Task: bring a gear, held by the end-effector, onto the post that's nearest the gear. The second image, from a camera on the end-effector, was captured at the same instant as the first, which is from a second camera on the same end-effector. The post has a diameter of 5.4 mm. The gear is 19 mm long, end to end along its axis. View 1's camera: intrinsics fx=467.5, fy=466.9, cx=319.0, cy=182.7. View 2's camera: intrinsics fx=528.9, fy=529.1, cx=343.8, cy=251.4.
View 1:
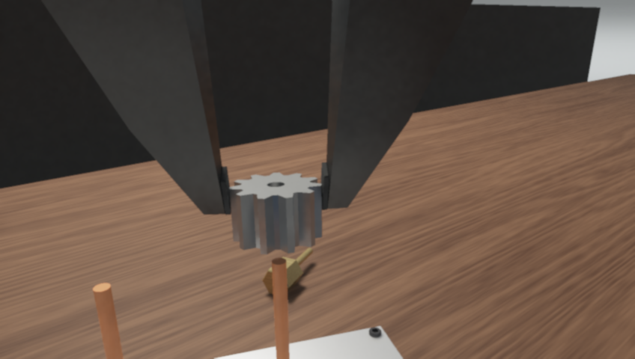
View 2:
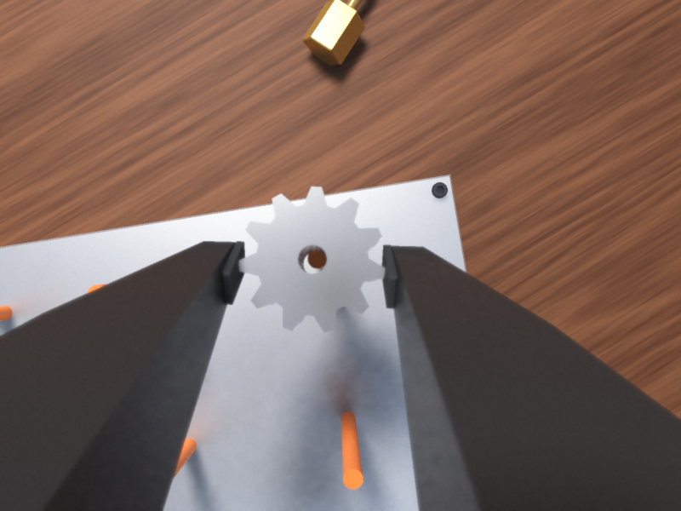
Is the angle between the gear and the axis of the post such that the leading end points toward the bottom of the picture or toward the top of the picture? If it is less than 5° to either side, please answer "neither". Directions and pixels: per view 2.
neither
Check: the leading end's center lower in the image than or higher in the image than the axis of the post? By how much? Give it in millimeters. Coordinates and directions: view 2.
lower, 1 mm
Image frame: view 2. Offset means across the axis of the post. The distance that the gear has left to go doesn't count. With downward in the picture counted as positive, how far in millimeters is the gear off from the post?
+1 mm
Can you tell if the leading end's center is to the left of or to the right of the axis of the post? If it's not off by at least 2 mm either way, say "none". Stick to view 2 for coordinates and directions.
none
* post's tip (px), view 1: (278, 261)
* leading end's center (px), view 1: (278, 235)
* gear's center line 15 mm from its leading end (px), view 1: (276, 195)
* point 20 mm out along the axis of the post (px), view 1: (276, 211)
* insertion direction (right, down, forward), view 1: [0.01, 0.95, 0.33]
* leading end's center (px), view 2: (315, 263)
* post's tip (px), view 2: (317, 258)
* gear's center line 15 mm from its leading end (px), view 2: (313, 260)
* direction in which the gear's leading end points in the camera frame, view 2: [-0.01, 0.07, 1.00]
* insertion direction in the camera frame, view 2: [-0.02, 0.03, 1.00]
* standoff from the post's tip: 11 mm
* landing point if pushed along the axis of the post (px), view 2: (317, 264)
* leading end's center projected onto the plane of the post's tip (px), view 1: (279, 263)
